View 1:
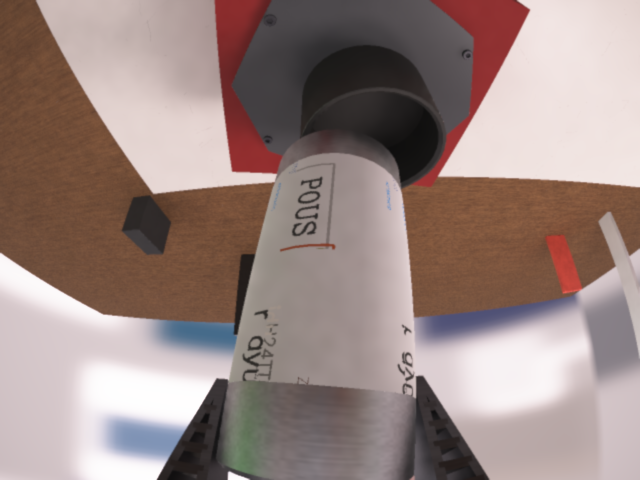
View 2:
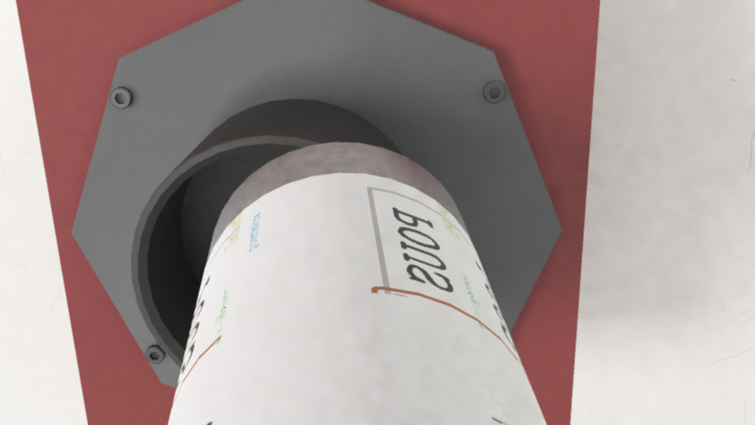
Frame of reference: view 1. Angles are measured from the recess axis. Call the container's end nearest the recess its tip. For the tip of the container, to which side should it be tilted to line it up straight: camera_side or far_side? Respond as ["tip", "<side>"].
["tip", "camera_side"]
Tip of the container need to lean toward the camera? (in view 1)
Yes
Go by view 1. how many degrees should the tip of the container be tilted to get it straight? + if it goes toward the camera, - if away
+8°
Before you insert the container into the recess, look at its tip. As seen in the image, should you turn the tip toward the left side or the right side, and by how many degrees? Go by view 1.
The left side, 4 degrees
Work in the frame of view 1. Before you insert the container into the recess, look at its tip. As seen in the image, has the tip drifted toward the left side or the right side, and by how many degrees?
The right side, 4 degrees
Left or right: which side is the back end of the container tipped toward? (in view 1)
Left
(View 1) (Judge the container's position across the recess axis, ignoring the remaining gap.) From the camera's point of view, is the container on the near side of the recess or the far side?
The far side.
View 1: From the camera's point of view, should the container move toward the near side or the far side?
Toward the near side.
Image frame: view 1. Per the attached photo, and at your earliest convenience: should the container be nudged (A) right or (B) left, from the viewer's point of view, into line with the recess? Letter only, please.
A
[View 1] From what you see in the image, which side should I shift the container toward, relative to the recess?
The right
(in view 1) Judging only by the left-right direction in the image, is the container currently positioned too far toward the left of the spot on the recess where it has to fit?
Yes
